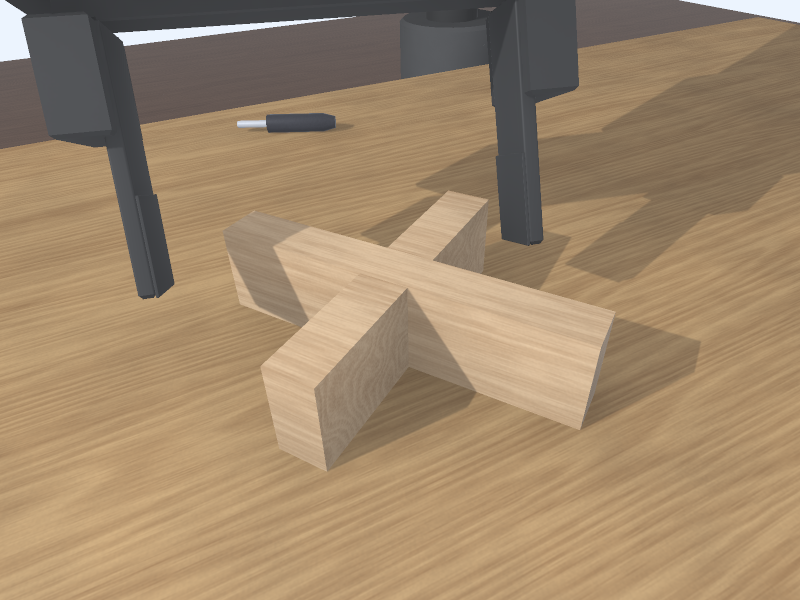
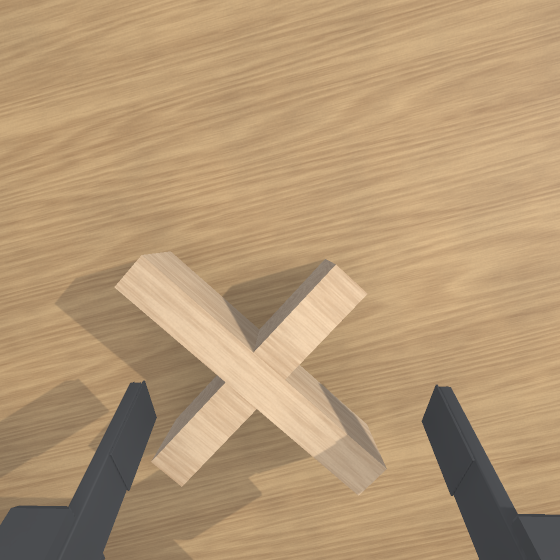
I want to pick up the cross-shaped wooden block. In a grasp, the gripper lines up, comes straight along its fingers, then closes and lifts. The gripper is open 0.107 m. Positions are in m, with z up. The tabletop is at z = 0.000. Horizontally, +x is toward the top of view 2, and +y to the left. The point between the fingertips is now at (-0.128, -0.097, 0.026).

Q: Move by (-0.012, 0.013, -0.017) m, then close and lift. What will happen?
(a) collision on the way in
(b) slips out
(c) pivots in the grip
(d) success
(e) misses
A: d

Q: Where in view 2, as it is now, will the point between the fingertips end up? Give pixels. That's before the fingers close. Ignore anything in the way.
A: (260, 407)

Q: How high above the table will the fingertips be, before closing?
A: 0.009 m

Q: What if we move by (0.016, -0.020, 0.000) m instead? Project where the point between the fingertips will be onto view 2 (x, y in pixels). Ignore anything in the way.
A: (341, 361)
